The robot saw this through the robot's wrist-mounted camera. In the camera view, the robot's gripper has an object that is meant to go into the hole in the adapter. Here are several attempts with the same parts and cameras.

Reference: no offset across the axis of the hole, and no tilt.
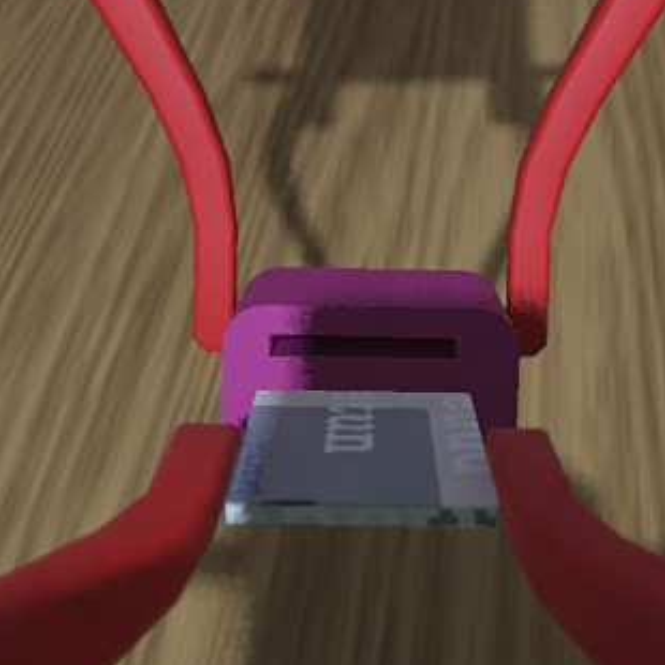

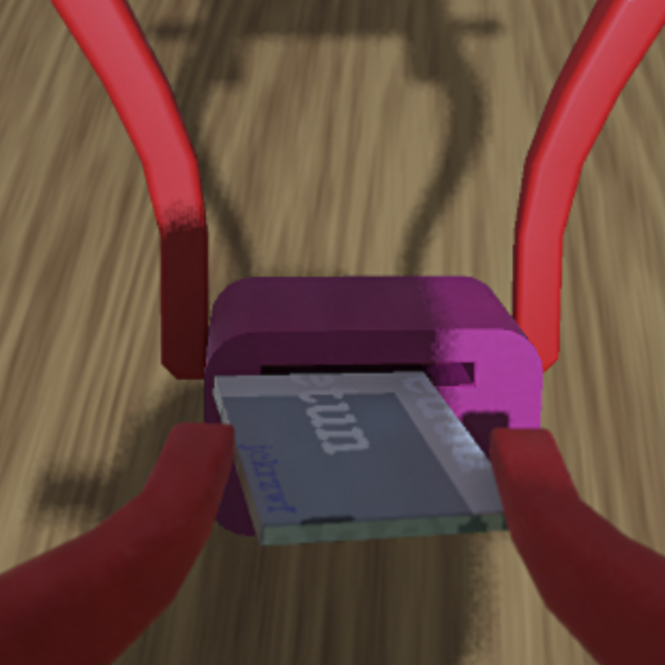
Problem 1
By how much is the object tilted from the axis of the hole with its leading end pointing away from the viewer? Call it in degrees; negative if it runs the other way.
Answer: -6
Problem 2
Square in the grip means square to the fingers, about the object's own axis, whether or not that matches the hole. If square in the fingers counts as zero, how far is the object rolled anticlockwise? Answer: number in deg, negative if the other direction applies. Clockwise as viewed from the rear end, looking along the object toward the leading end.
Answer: -4

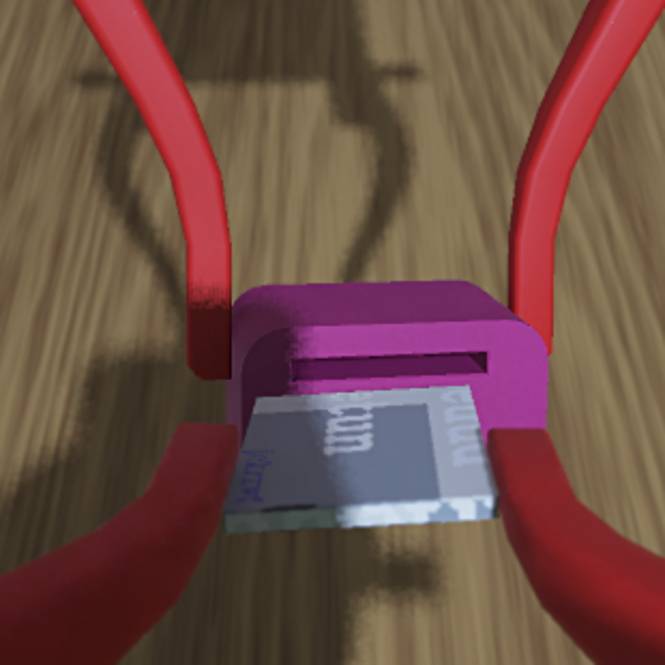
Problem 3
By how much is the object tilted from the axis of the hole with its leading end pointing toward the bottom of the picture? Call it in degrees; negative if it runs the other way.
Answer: 0
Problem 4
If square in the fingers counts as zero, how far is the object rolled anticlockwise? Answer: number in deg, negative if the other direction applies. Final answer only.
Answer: 4

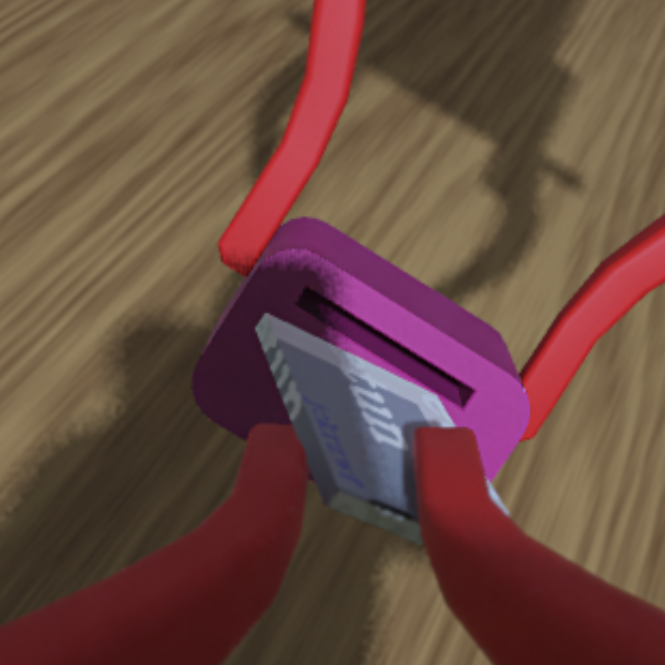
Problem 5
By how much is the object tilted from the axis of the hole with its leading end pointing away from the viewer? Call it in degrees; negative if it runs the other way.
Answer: -15
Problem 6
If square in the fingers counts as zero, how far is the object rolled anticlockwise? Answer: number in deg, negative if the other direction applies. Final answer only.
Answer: -34

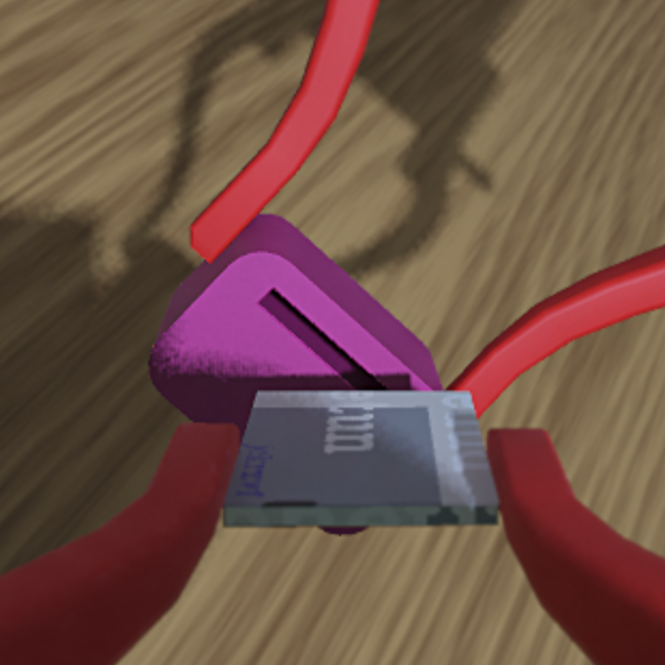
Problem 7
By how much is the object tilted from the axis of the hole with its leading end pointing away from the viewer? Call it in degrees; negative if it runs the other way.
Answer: 3
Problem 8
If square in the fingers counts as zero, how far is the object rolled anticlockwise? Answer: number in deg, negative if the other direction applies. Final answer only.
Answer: 1
